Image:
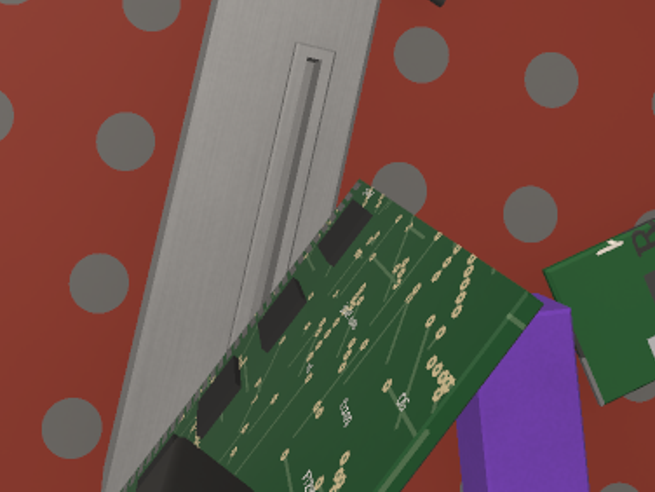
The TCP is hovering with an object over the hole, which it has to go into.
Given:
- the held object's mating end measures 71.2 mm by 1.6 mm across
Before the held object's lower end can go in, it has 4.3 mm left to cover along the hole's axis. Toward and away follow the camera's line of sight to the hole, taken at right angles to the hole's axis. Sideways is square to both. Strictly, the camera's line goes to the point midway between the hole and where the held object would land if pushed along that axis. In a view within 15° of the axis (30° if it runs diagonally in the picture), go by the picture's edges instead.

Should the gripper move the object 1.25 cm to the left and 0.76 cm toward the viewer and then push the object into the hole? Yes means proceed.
No. That move goes the wrong way. Tilt the object's rear end 6° to the right, pivoting on its leading end. Twist it 24° anticlockwise, as seen from its rear end. Shift the object 1.25 cm to the right and 0.76 cm toward the viewer. Then guide it straight in.

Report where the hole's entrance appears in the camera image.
(266, 275)

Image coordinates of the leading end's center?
(223, 364)

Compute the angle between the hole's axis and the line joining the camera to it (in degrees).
14

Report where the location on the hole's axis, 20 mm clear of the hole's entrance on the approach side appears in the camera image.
(289, 304)

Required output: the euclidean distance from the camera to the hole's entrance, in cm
13.6 cm

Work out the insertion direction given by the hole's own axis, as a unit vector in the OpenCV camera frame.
[-0.08, 0.05, 1.00]

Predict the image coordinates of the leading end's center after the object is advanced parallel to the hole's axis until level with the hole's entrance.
(220, 355)

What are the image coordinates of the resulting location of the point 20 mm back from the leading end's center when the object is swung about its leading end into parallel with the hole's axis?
(239, 410)
